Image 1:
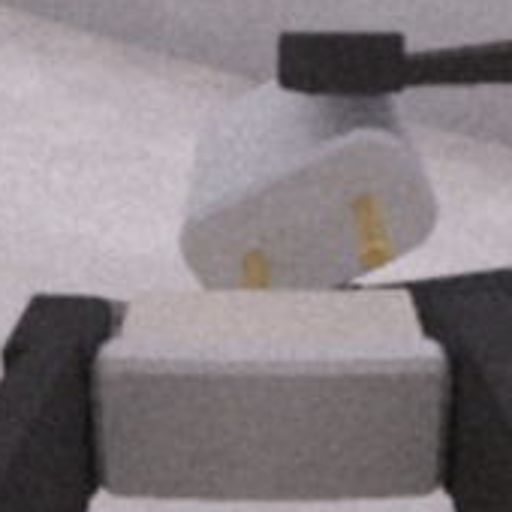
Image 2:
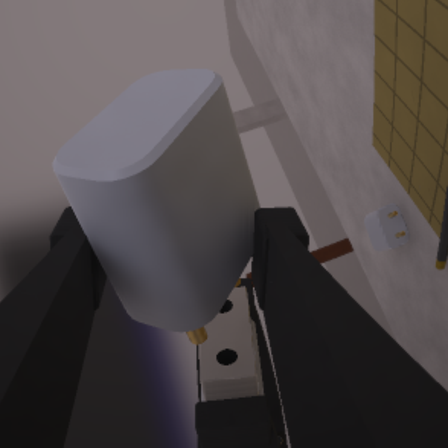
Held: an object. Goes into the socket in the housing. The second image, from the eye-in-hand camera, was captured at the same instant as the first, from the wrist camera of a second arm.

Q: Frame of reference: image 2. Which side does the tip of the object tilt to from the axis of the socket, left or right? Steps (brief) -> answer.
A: Tip at [217, 310]
50 mm back along its center line: [154, 153]
If it were straight, that would be at [190, 147]
The difference has a component of 37.0 px left
At about 5.01 px/mm, that's 37.0 / 5.01 = 7.4 mm
Its rear end leans asin(7.4 / 50) = 9° that way, so its tip points right
Answer: right
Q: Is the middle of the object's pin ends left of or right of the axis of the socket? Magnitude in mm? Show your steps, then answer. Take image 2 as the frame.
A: Tip at [217, 310], socket at [225, 330]
Gap along the axis ≈ 16.3 mm
Pushed straight in, it lands at [222, 346]
Its miss has a component of 4.6 px left
Scale that way ≈ 3.71 px/mm
Offset = 4.6 / 3.71 = 1.2 mm
Answer: left, 1.2 mm
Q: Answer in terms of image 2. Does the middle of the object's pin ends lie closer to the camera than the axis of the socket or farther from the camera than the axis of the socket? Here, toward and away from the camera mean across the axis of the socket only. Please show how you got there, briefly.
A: Image 2: tip at [217, 310], socket at [225, 330]
Image 1: tip at [313, 287], socket at [271, 342]
Let g be the gap along the axis, d the offset away from image 2's camera, and s the offset to the right in image 2
s ≈ -1.2 mm
In image 2 it looks 5.6 mm out along the axis: 0.62 g + 0.78 d = 5.6
In image 1 it looks 5.8 mm across the axis (right is positive): -1.0 d - 0.06 s = 5.8
Solving: g = 16.2 mm, d = -5.7 mm
Answer: closer
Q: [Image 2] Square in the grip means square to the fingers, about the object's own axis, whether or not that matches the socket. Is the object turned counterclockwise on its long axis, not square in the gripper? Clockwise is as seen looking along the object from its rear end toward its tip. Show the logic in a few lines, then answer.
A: Across its tip, its midline runs from [209, 308] to [224, 311]
Square in the fingers, that would run from [208, 311] to [225, 308]
So it's rolled about 30° clockwise
Answer: no
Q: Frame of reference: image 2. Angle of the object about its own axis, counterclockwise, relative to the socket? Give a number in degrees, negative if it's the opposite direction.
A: -30
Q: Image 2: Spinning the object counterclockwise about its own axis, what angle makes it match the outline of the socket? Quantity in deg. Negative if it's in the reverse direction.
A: 30
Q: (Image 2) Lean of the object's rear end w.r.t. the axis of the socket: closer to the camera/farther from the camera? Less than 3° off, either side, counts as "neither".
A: neither
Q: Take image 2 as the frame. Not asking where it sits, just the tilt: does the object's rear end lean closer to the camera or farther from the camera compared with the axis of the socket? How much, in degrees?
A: farther, 1°
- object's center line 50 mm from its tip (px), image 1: [301, 147]
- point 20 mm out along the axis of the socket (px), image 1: [271, 283]
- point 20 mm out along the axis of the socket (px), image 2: [217, 284]
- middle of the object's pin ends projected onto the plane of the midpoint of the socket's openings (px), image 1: [318, 336]
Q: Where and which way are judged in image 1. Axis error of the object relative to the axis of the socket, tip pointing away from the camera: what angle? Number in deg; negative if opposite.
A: 9
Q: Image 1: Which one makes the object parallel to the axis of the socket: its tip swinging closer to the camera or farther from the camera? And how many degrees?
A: closer, 9°
